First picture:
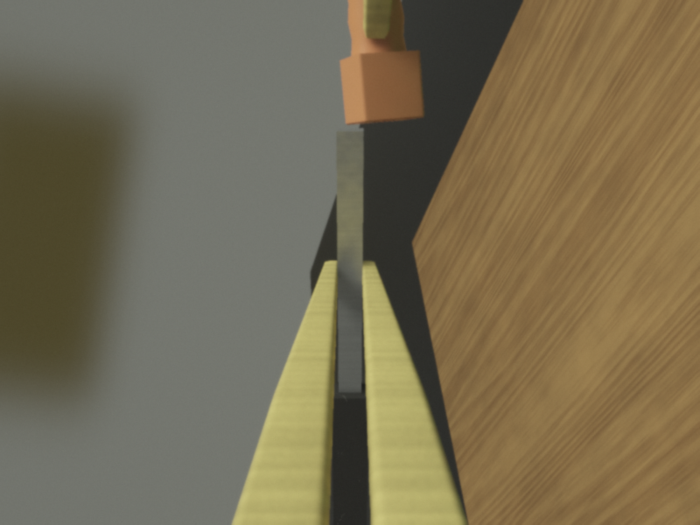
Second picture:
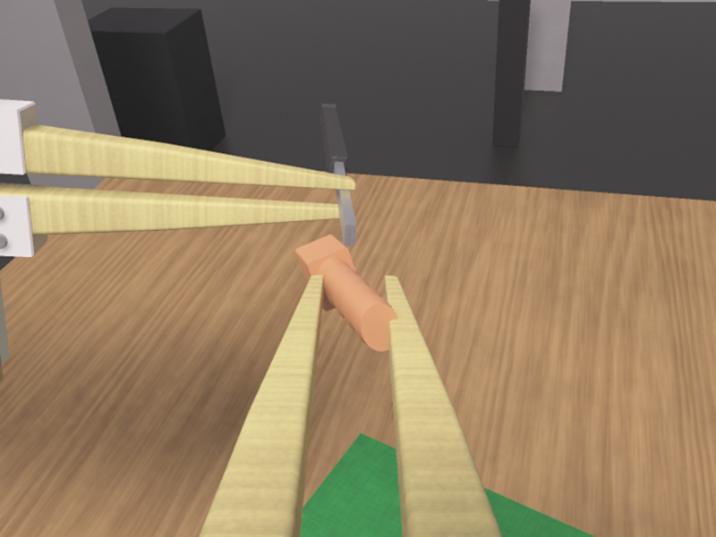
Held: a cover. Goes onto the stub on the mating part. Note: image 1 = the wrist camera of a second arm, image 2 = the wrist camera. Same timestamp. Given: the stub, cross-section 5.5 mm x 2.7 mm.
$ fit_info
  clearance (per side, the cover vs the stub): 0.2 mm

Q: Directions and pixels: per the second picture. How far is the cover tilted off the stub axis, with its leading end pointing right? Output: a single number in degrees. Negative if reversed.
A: -15
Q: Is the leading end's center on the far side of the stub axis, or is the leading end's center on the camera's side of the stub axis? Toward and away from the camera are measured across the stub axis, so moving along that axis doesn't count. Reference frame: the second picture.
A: far side
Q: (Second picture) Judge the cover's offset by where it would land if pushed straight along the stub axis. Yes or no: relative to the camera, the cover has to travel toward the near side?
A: Yes
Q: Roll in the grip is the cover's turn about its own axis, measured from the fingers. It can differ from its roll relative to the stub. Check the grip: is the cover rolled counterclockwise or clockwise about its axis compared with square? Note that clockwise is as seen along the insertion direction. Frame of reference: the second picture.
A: counterclockwise
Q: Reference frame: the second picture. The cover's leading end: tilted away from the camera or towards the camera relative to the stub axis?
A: away
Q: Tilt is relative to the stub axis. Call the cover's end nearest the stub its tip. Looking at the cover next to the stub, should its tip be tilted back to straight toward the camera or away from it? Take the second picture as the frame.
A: Its tip should be tilted back toward the camera.
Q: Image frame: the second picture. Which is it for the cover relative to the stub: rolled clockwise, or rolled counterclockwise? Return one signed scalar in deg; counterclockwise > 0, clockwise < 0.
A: 22
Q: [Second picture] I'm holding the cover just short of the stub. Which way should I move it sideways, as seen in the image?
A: Right.
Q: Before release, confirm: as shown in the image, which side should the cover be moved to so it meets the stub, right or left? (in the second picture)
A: Right
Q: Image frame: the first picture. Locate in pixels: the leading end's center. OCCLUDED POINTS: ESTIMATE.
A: (384, 121)
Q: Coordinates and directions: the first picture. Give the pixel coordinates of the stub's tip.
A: (350, 129)
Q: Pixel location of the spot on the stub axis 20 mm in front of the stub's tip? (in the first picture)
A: (350, 25)
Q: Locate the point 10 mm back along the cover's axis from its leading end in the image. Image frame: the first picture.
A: (380, 67)
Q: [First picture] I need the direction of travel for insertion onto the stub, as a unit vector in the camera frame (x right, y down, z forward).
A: [0.00, 0.91, 0.41]
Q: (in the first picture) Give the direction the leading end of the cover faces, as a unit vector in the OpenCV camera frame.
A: [0.09, 0.98, 0.18]
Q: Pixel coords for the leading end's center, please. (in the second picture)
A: (321, 264)
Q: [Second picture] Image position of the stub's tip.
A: (350, 235)
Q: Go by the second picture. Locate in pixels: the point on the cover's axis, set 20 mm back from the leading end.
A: (346, 290)
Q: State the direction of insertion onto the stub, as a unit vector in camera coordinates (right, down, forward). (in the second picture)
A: [-0.07, -0.38, 0.92]
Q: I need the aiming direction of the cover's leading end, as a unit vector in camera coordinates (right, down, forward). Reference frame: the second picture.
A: [-0.32, -0.29, 0.90]
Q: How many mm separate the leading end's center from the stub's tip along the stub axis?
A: 3 mm
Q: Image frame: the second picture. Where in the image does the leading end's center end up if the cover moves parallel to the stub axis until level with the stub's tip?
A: (321, 259)
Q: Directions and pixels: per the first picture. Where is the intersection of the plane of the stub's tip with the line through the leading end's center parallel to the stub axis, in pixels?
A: (384, 137)
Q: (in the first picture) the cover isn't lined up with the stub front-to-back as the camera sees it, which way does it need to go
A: back, away from the camera
